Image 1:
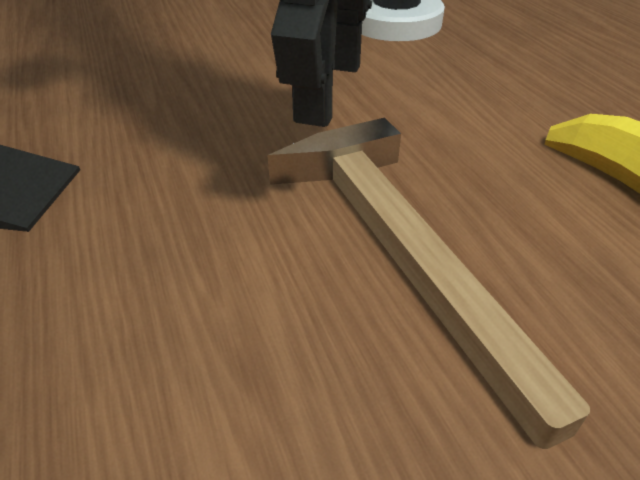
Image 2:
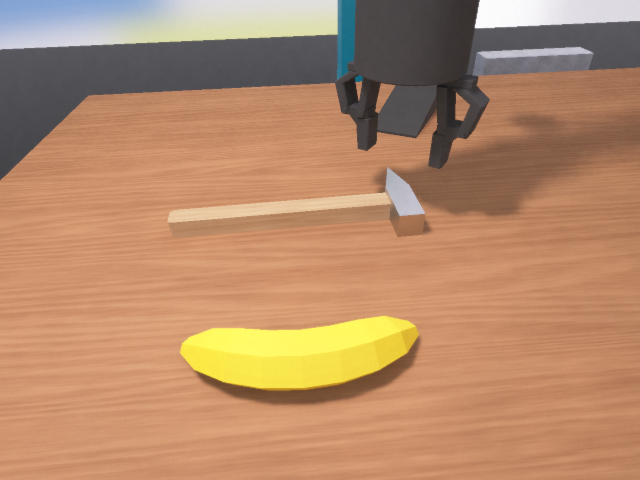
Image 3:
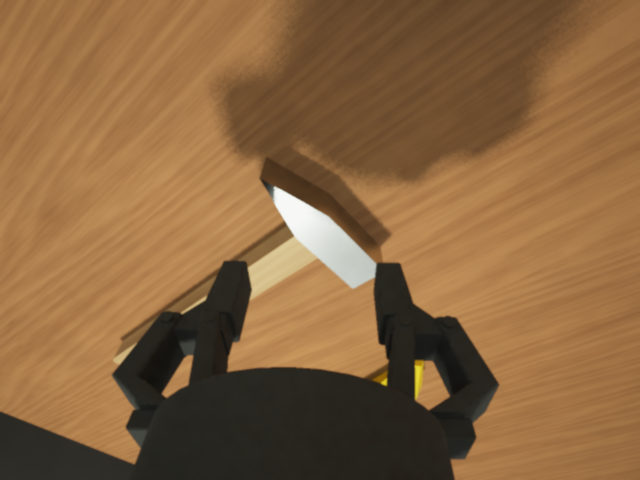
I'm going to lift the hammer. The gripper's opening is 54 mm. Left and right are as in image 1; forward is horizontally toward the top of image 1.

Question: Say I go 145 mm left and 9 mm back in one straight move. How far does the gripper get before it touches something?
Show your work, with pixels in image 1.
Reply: Path of the gripper's tip: (329, 91) to (66, 100)
Height above the table: 53 mm to 53 mm
Nothing is in the way.
Answer: All the way
